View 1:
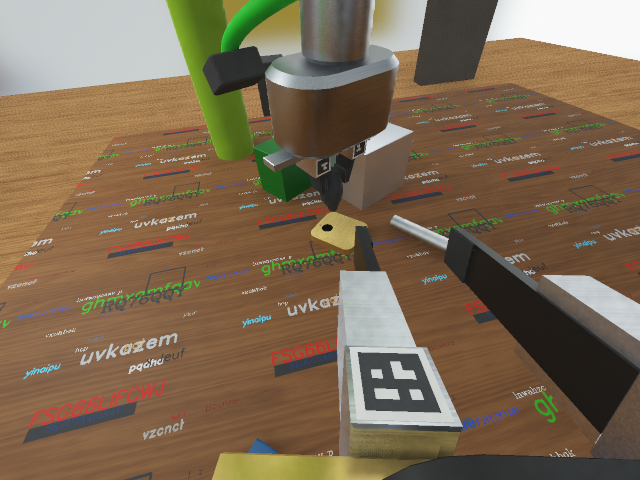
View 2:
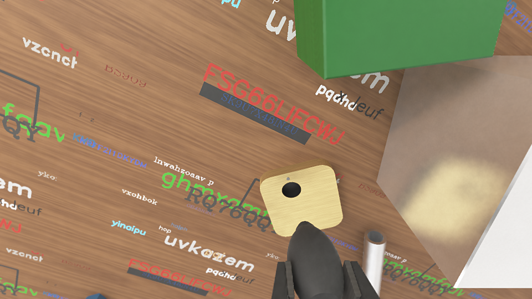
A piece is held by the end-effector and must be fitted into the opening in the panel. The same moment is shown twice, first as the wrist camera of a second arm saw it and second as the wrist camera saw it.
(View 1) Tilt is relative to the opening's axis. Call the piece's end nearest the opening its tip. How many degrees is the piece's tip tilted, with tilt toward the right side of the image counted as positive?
4.1°
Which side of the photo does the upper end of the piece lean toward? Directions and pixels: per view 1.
The left.
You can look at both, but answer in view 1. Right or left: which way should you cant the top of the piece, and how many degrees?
Right, 4.1 degrees
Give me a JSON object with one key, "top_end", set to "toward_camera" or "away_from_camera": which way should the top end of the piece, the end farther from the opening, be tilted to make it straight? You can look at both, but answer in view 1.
{"top_end": "toward_camera"}
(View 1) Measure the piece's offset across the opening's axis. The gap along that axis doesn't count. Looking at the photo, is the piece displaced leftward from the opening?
No
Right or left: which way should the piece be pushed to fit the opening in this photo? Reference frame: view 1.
It should be pushed to the left.
